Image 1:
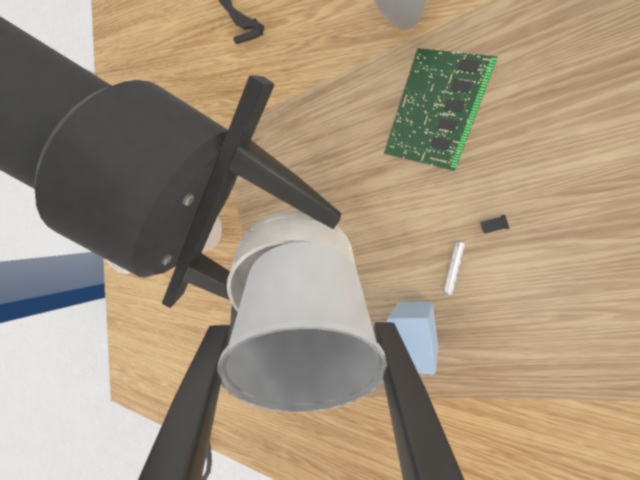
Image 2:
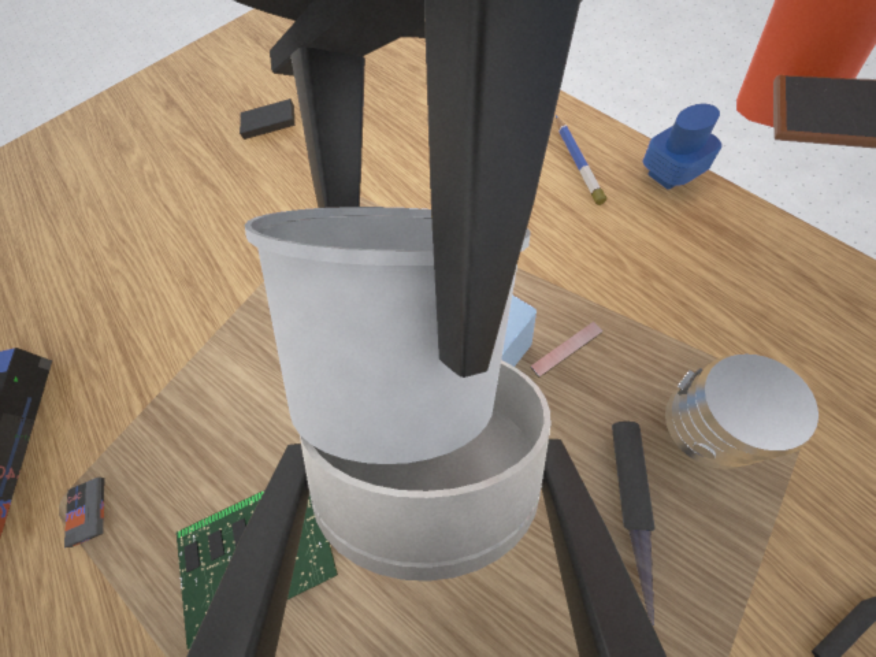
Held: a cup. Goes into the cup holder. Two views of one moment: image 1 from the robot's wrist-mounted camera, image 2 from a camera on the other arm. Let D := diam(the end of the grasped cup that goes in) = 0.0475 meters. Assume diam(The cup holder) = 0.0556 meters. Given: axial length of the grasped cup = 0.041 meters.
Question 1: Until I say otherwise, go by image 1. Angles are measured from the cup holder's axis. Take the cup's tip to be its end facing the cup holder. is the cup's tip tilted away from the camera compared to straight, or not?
no

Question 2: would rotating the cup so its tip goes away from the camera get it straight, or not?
yes

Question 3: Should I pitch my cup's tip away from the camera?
Yes.

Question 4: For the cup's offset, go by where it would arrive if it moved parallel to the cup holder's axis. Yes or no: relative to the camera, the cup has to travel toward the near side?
No

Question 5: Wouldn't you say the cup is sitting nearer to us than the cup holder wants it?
Yes

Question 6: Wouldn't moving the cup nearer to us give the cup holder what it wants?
No

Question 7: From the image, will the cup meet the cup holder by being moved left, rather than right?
Yes
